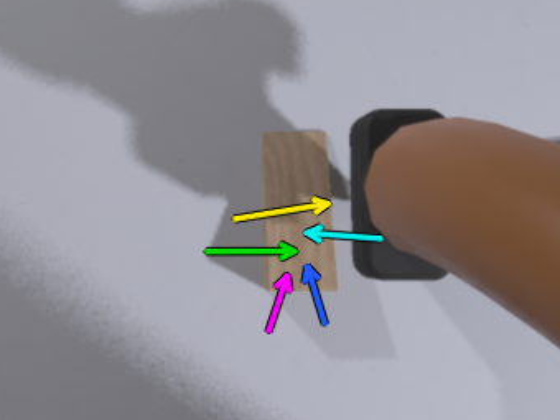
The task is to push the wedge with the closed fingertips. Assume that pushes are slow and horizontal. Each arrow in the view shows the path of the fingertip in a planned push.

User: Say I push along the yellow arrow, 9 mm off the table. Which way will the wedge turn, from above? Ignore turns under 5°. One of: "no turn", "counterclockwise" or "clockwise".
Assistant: clockwise
